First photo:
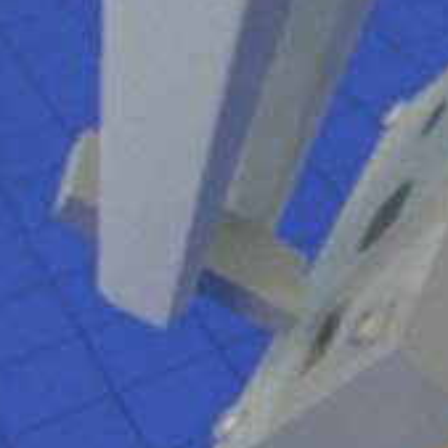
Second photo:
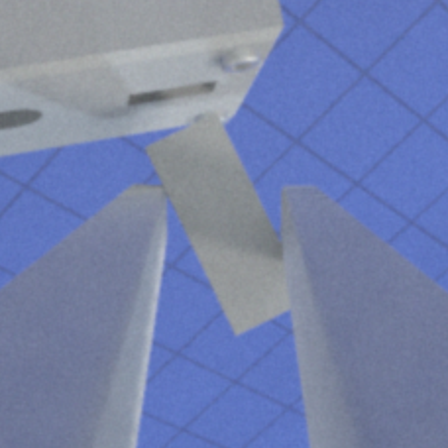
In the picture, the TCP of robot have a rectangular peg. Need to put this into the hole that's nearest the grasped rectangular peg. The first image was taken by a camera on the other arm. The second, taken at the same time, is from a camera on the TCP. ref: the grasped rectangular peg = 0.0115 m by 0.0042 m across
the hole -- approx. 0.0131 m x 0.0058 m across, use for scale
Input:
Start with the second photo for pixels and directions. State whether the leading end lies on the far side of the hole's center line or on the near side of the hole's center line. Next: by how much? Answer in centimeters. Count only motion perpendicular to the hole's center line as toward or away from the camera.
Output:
Near side, 0.18 cm

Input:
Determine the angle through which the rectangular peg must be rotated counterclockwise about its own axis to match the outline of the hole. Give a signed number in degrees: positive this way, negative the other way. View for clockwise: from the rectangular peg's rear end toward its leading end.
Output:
-8

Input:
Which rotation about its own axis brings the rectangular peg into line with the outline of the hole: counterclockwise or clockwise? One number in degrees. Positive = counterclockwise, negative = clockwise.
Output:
-8

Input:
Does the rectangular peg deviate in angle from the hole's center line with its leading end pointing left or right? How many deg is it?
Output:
Left, 14°

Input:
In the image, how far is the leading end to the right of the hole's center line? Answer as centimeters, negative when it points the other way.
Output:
+0.02

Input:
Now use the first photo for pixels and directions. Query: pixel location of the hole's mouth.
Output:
(326,335)

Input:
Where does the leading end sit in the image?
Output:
(295,296)

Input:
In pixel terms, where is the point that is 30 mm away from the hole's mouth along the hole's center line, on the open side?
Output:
(133,176)

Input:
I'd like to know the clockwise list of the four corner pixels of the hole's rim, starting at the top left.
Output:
(329,313), (355,293), (322,359), (296,378)

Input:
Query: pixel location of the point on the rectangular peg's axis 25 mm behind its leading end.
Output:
(112,194)

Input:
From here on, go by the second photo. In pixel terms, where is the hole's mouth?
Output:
(171,93)

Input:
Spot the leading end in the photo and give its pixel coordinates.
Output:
(181,132)

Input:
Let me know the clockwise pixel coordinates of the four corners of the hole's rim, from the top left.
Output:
(129,94), (217,80), (212,92), (127,106)

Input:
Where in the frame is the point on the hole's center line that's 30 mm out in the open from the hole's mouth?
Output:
(212,291)

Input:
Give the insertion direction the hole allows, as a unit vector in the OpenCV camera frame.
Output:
[-0.20, -0.97, 0.13]

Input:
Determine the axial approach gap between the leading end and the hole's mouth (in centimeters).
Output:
0.65 cm

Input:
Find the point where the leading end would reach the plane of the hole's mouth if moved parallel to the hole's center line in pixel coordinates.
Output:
(172,90)

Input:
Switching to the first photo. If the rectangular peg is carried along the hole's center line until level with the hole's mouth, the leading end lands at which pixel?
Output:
(334,329)

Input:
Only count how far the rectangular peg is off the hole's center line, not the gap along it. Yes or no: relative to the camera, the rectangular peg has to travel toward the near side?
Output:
No

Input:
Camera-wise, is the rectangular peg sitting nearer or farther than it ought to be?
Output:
nearer

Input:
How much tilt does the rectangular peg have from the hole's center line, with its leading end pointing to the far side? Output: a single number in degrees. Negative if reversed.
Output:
+10

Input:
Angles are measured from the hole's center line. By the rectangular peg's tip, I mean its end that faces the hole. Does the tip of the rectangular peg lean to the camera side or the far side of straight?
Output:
It leans to the far side, by 10°.
